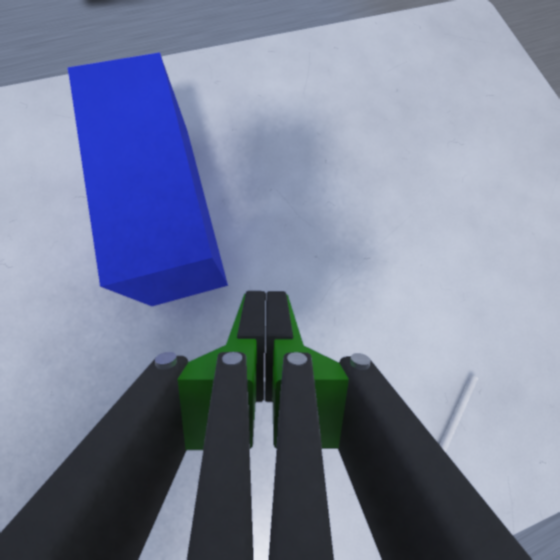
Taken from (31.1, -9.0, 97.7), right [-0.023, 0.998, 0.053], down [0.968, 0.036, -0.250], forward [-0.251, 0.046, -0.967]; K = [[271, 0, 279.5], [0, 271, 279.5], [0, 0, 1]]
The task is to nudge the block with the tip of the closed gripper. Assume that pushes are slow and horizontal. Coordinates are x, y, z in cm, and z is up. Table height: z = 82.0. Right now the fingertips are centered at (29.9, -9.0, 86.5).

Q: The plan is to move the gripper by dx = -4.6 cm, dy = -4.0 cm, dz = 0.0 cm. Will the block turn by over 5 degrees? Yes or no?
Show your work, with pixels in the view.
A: The push goes from (265, 318) to (178, 212).
In the view, it goes mostly up.
The center of mass is at (155, 187). Projected to the push's height, it's at (139, 162).
The push's line passes through the center of mass.
Pushing up, through the center of mass, slides it with almost no turn.
Answer: No

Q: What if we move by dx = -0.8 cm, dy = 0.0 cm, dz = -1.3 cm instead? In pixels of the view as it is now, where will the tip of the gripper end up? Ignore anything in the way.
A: (266, 304)

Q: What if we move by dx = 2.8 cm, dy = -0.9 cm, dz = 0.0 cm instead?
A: (238, 390)
